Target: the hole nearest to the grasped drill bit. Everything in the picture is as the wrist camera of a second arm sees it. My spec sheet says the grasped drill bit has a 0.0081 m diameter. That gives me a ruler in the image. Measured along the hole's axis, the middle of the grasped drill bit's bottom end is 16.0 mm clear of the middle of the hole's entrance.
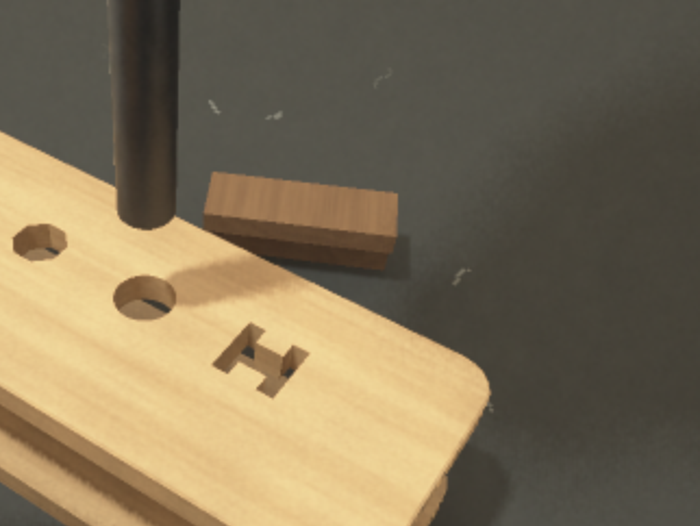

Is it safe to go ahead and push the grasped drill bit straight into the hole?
Yes. It's lined up and straight, so guide it straight in.
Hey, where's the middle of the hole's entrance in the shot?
(144, 297)
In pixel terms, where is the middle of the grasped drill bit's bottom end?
(146, 214)
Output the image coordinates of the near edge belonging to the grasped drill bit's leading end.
(146, 230)
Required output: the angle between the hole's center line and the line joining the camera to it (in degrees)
44
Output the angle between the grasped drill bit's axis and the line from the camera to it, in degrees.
49
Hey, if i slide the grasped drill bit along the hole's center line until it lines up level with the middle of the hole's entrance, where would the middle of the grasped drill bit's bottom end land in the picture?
(147, 296)
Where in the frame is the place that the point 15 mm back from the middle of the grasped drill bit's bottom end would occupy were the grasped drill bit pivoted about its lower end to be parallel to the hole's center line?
(145, 120)
